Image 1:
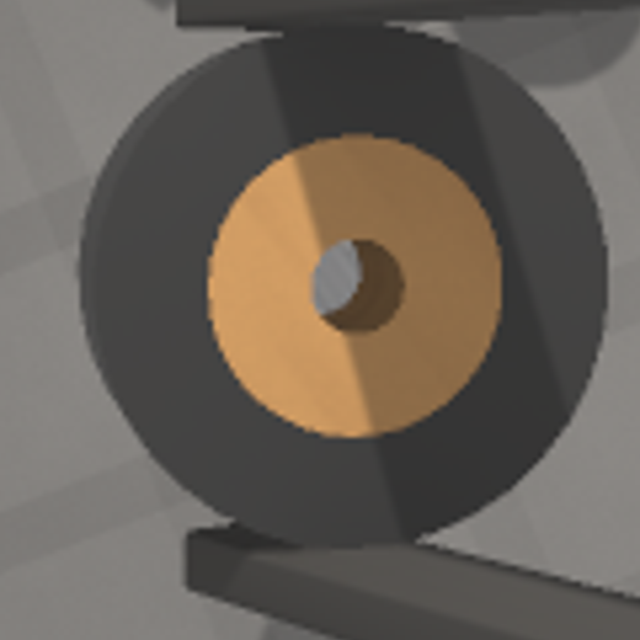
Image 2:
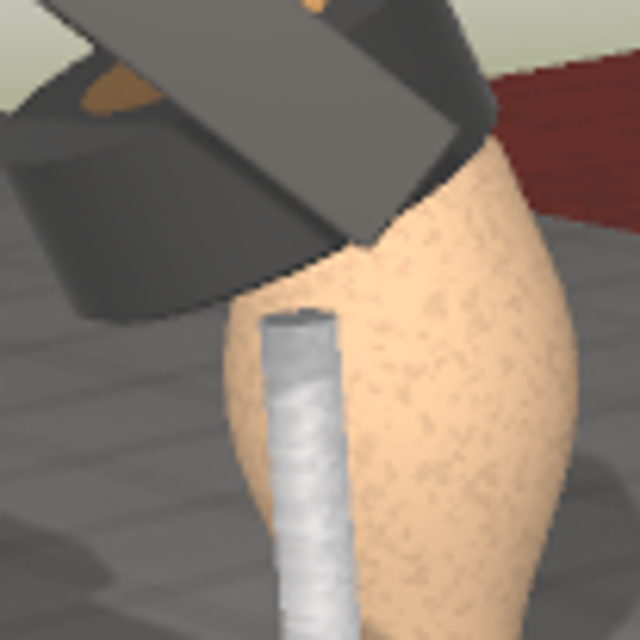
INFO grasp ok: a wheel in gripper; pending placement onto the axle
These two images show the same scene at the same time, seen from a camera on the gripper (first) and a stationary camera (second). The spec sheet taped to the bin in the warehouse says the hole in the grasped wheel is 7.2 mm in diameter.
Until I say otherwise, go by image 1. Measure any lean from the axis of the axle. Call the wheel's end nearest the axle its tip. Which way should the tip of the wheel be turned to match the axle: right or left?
Right

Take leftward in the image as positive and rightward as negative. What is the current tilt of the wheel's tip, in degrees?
21°

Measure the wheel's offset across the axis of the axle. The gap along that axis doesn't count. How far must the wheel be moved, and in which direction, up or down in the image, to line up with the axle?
2.0 mm down

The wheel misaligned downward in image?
No

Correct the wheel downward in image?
Yes

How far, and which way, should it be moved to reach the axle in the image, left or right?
0.8 mm left

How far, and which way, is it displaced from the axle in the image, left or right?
0.8 mm right

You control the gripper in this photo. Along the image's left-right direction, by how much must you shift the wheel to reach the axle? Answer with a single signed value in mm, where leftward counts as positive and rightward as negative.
+0.8 mm
